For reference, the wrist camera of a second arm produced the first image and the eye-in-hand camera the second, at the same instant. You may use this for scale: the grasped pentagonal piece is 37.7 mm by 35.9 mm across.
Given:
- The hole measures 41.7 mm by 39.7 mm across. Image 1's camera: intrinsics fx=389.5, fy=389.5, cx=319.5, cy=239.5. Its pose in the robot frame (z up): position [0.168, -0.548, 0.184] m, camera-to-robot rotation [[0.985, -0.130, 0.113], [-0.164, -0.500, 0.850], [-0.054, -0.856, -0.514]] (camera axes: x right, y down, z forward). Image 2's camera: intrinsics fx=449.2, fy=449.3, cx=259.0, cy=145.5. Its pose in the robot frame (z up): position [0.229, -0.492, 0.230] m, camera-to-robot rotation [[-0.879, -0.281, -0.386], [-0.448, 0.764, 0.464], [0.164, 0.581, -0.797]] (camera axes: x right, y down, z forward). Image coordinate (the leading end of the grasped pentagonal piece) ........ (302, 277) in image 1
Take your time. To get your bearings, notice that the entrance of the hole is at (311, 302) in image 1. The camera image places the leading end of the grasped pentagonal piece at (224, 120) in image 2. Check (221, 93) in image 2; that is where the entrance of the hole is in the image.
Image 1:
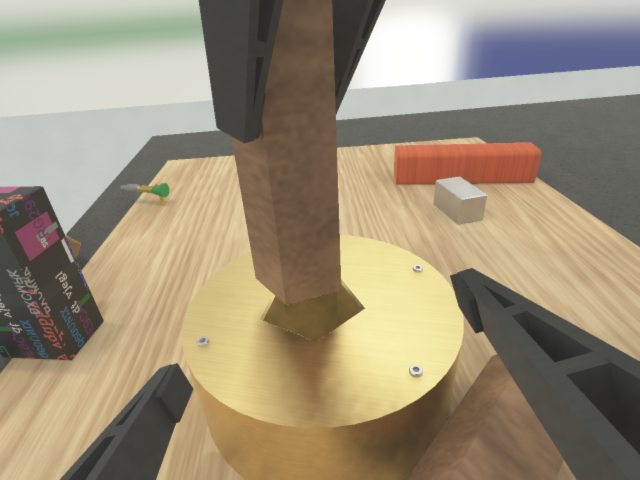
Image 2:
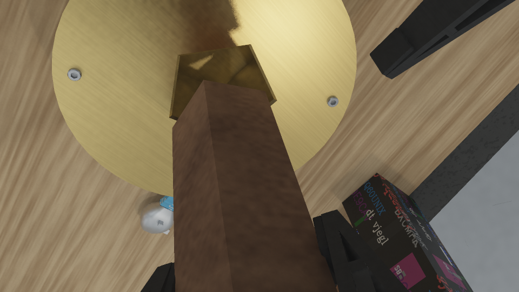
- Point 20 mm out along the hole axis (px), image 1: (308, 264)
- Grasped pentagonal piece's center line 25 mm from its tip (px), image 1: (297, 226)
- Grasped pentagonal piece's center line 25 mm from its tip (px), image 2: (231, 159)
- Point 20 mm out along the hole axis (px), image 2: (226, 120)
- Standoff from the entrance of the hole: 9.8 mm
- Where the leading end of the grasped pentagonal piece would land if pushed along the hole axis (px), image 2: (221, 107)
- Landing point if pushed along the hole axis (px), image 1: (303, 295)

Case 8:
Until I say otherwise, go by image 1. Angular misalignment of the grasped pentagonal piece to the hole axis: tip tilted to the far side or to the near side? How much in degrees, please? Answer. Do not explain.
0°

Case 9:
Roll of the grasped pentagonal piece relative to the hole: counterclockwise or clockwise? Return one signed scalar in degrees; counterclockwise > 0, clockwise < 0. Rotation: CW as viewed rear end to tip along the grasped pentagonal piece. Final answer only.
-21

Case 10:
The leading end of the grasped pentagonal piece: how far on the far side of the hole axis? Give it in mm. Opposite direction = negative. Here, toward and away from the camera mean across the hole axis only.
5.5

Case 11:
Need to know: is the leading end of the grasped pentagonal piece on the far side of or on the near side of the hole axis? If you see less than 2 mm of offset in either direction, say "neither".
Far side
